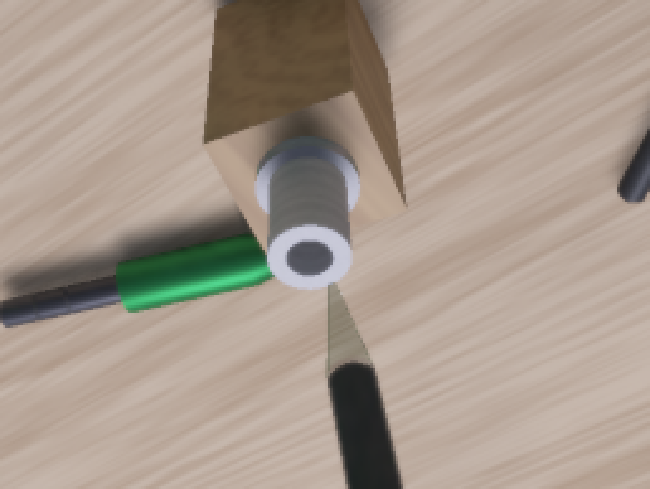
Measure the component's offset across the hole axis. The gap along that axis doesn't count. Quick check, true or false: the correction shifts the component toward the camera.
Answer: False
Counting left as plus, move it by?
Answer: 3 mm
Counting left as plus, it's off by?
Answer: -3 mm
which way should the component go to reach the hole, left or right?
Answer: left
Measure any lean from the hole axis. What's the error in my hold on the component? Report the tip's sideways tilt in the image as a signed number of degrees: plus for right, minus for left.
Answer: -6°
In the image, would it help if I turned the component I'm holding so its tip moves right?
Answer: Yes
